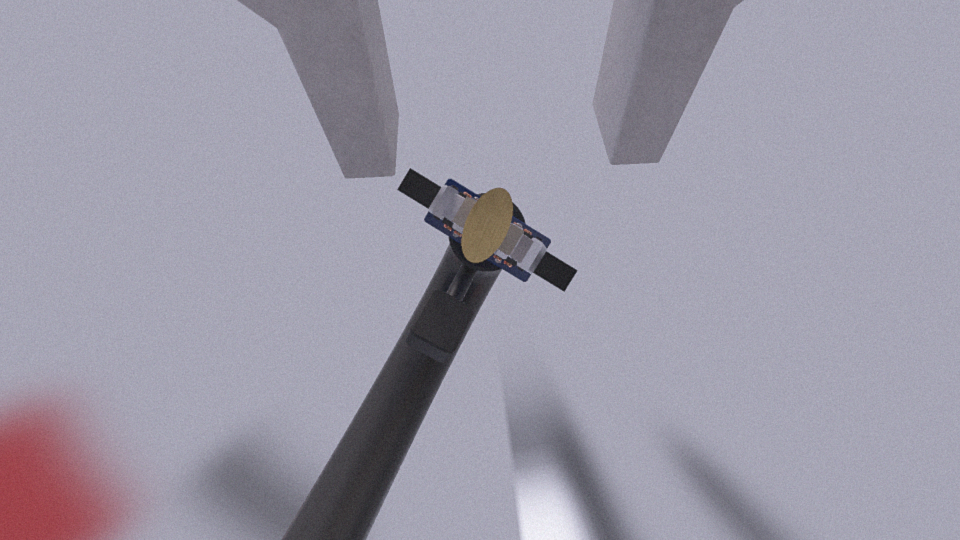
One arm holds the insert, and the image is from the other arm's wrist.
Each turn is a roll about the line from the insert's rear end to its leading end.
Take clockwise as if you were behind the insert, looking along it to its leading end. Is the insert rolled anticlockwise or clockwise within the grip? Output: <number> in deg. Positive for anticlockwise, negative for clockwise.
-7

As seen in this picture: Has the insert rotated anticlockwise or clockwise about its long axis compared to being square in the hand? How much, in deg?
anticlockwise, 7 deg

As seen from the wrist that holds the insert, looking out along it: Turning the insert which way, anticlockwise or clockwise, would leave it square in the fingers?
anticlockwise

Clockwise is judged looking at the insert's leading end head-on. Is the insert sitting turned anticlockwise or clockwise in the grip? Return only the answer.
anticlockwise
